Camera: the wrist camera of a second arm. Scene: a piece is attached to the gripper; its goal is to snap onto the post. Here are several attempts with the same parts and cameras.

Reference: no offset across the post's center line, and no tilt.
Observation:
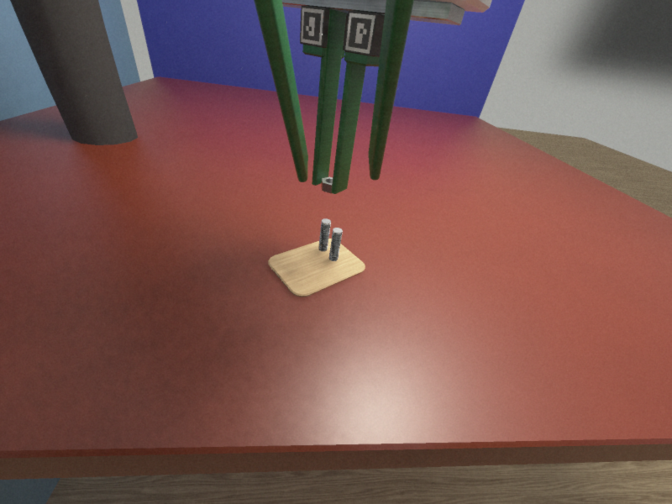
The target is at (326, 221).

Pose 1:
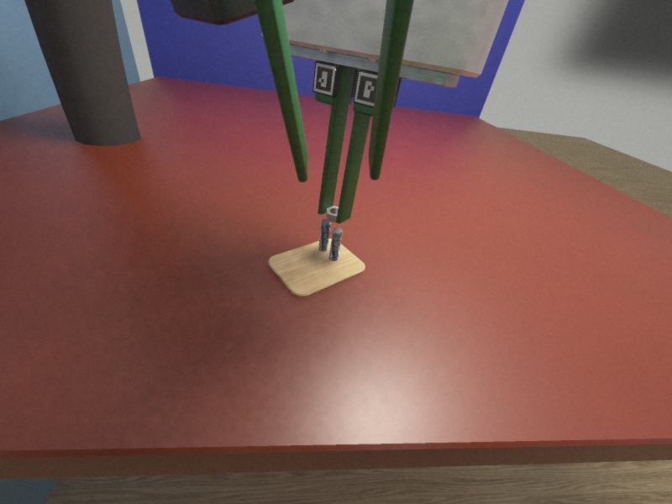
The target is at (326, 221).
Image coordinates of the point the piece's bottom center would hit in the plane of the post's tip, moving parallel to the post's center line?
(334, 220)

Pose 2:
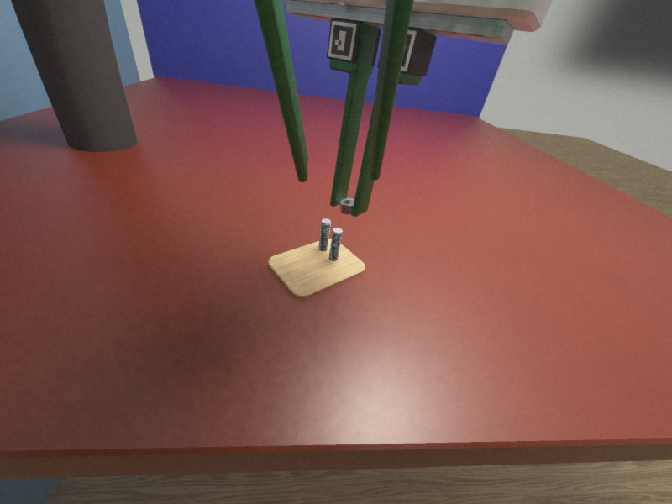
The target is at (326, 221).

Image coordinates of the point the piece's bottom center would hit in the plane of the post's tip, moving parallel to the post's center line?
(344, 238)

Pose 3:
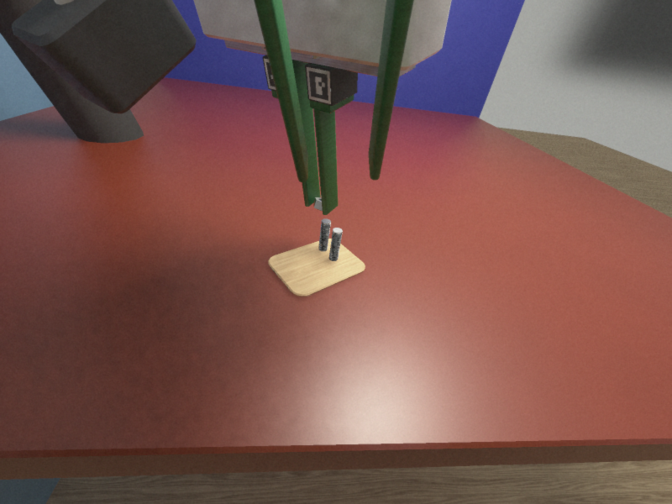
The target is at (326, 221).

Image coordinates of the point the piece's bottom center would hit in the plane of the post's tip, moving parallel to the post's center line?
(320, 217)

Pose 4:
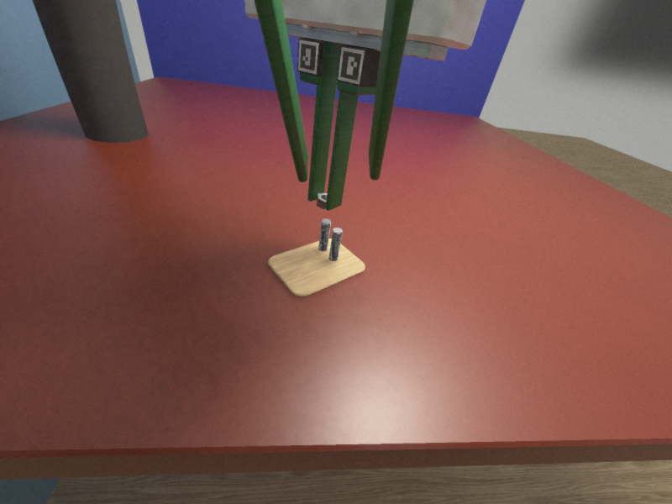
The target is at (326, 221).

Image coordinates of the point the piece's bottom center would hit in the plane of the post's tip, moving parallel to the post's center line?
(322, 219)

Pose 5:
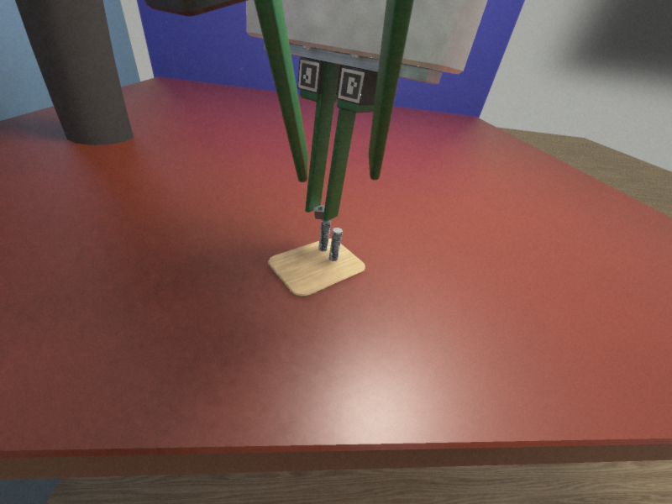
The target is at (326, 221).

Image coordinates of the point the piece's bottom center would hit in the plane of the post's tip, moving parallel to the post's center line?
(322, 220)

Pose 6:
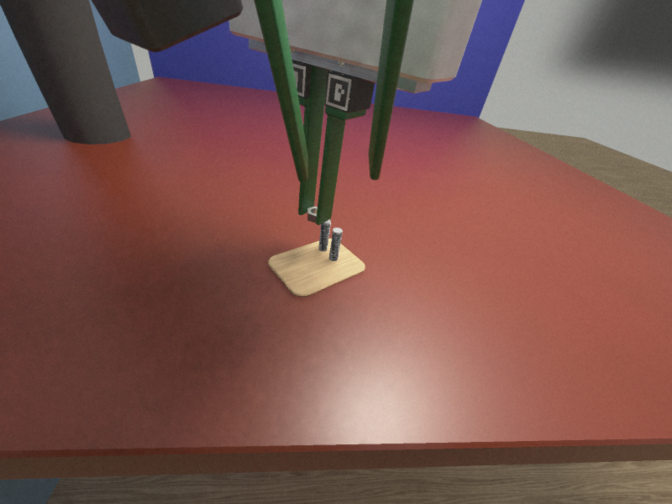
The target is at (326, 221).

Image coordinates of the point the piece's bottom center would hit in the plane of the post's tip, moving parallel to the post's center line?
(315, 220)

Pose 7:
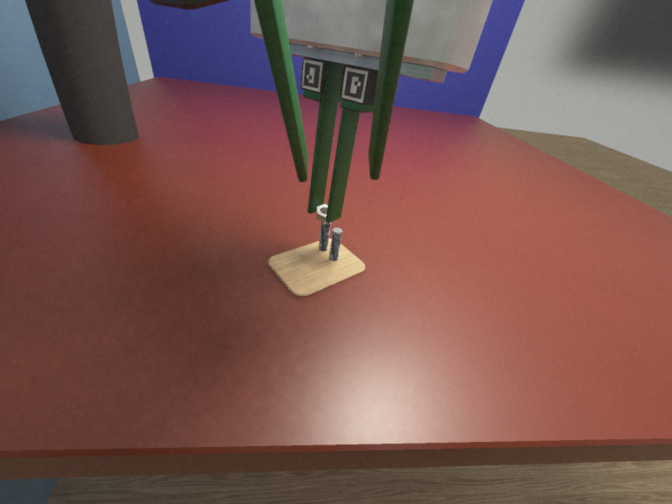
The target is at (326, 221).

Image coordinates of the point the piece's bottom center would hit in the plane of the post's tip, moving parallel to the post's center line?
(323, 221)
